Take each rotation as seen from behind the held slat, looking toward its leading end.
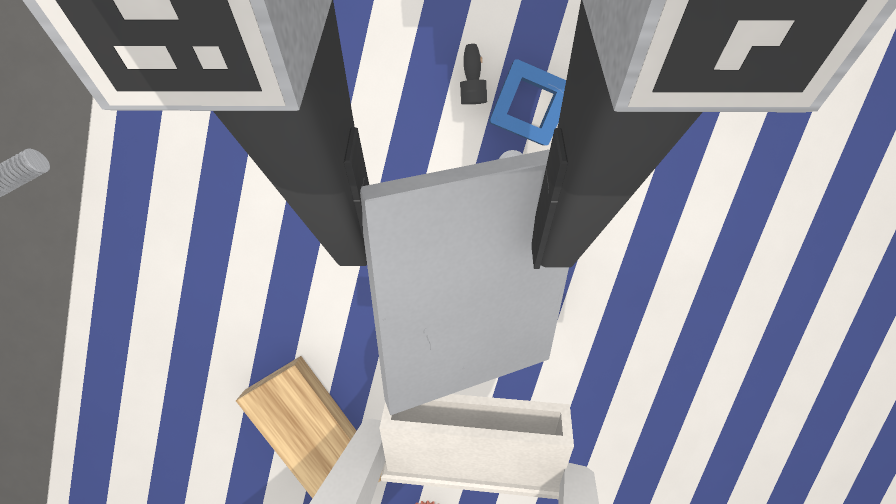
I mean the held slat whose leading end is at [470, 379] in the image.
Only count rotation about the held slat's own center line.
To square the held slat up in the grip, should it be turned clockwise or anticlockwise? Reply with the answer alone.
Clockwise
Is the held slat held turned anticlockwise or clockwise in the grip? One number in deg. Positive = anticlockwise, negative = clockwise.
24
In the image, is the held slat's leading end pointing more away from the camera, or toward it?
Away
